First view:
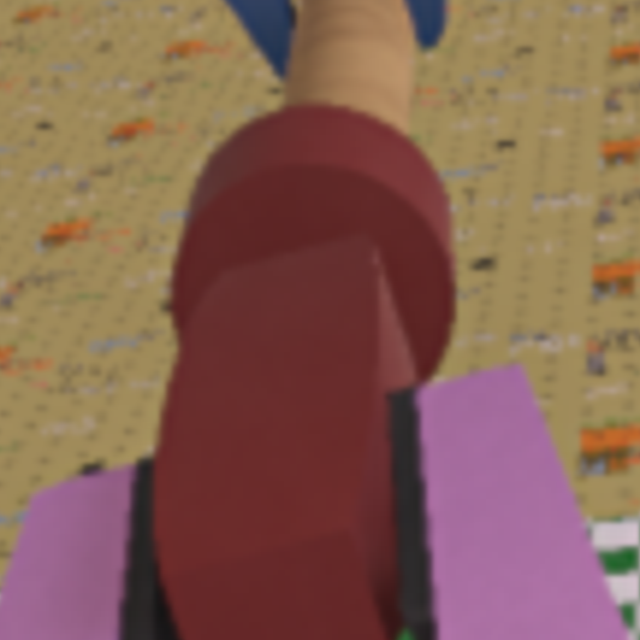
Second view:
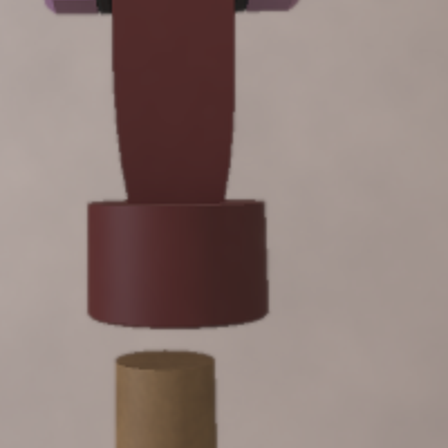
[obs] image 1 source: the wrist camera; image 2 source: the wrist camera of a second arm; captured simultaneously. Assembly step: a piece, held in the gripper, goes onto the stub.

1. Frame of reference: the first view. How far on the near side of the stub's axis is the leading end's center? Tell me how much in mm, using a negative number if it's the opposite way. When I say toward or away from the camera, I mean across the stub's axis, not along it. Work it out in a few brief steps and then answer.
The first view: leading end at (319, 230), stub at (338, 190)
The second view: leading end at (177, 314), stub at (164, 359)
Let g be the gap along the axis, d the offset away from the first view's camera, and s the offset to the right in the first view
s ≈ -1.0 mm
In the first view it looks 2.8 mm out along the axis: 0.38 g + 0.92 d + 0.01 s = 2.8
In the second view it looks 4.3 mm out along the axis: 0.98 g + 0.17 d + 0.07 s = 4.3
Solving: g = 4.2 mm, d = 1.3 mm
Answer: -1.3

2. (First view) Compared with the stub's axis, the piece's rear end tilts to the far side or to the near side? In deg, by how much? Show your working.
Leading end at (319, 230)
30 mm back along its center line: (295, 451)
If it were straight, that would be at (295, 451)
The difference has a component of 0.0 px to the near side
At about 16.84 px/mm, that's 0.0 / 16.84 = 0.0 mm
Its rear end leans asin(0.0 / 30) = 0° that way
Answer: 0°
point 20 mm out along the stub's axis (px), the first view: (325, 317)
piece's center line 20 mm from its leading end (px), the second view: (174, 115)
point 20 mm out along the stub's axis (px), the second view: (161, 155)
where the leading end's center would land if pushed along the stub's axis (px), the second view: (178, 358)
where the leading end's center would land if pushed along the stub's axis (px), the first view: (322, 205)
